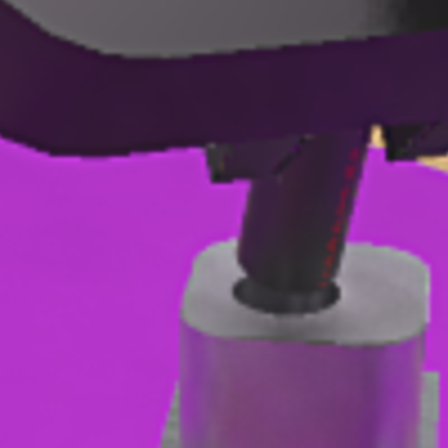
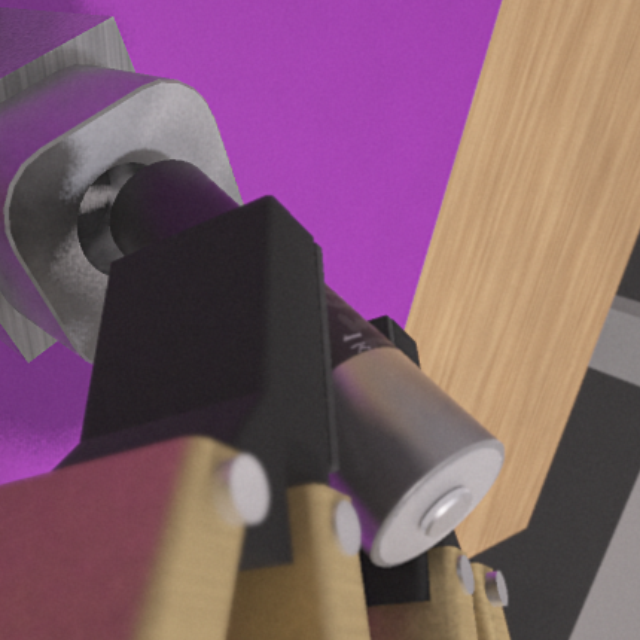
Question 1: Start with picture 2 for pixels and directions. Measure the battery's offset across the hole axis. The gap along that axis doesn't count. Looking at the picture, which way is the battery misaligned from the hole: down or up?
Up
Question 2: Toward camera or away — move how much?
2.3 mm toward the camera.
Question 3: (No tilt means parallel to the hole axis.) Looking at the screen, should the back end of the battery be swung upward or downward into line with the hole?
upward
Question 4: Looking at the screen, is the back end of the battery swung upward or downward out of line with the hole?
downward
